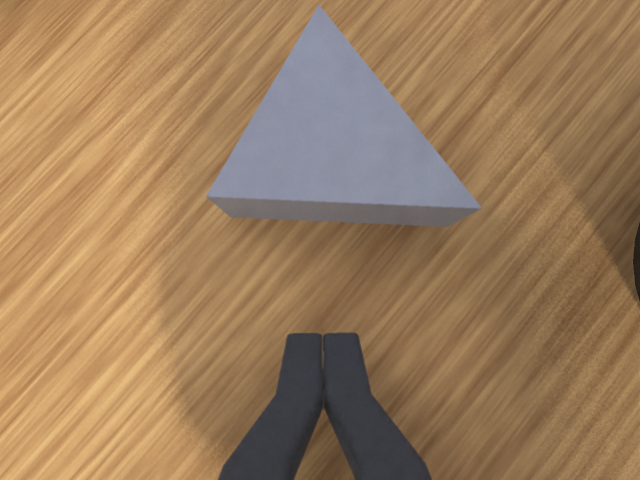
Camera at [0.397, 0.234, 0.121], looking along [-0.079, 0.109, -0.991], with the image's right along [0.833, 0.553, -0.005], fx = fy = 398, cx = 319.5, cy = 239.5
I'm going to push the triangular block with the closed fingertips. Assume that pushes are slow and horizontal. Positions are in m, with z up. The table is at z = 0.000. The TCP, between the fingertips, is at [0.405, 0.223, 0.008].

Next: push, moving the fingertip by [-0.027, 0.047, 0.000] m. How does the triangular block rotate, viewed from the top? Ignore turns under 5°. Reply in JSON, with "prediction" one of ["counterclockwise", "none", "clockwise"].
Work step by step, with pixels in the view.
The push goes from [322, 344] to [333, 155].
In the view, it goes mostly up.
The center of mass is at [333, 152]. Projected to the push's height, it's at [332, 158].
The push's line passes through the center of mass.
Pushing up, through the center of mass, slides it with almost no turn.
Answer: {"prediction": "none"}
